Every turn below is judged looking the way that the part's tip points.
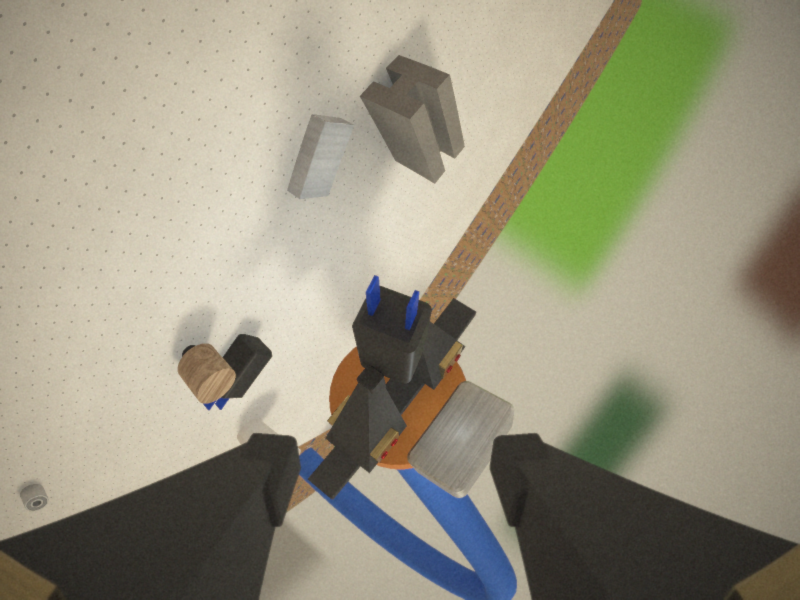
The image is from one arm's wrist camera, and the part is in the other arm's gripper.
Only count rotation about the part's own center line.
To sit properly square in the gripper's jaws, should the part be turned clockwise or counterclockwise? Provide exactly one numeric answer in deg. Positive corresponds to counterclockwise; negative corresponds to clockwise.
+14
